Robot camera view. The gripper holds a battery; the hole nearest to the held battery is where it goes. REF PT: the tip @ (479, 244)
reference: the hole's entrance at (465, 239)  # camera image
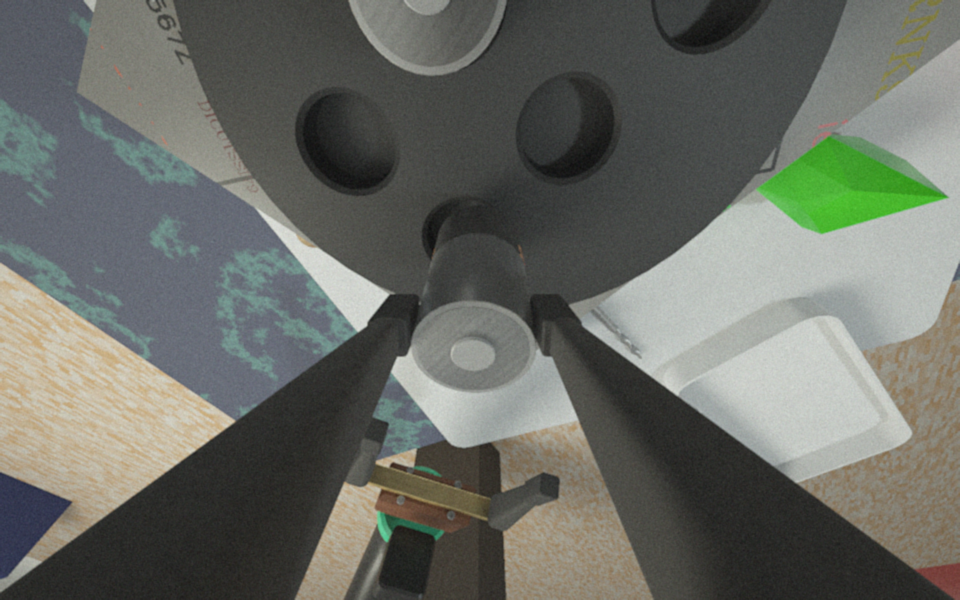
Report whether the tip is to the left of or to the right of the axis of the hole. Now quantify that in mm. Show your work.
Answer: Tip at (479, 244), hole at (465, 239)
Gap along the axis ≈ 10.5 mm
Pushed straight in, it lands at (479, 232)
Its miss has a component of 13.2 px right
Scale that way ≈ 2.37 px/mm
Offset = 13.2 / 2.37 = 5.6 mm
Final answer: right, 5.6 mm
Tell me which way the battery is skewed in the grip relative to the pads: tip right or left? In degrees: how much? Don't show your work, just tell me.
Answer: right, 2°
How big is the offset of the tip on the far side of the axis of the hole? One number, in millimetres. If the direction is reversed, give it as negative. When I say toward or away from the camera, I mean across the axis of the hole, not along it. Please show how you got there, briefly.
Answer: Tip at (479, 244), hole at (465, 239)
Gap along the axis ≈ 10.5 mm
Pushed straight in, it lands at (479, 232)
Its miss has a component of 7.2 px to the near side
Scale that way ≈ 2.15 px/mm
Offset = 7.2 / 2.15 = 3.3 mm
Final answer: -3.3
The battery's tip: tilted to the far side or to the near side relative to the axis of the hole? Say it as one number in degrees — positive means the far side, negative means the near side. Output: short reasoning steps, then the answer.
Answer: If it were straight, the battery would be seen about 27° from end-on
It's seen about 27° from end-on
Its back end leans 27 - 27 = 0°
Final answer: 0
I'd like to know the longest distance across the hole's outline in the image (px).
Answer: 79 px
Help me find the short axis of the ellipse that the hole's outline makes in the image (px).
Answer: 71 px
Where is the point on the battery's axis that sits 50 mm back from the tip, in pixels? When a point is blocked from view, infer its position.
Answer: (474, 325)
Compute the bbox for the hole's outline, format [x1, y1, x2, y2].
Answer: [426, 201, 504, 272]
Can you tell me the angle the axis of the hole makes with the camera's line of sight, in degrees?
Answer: 27°
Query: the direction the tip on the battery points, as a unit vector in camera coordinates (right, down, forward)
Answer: [0.02, -0.59, 0.81]
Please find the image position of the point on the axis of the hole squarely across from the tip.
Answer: (464, 251)
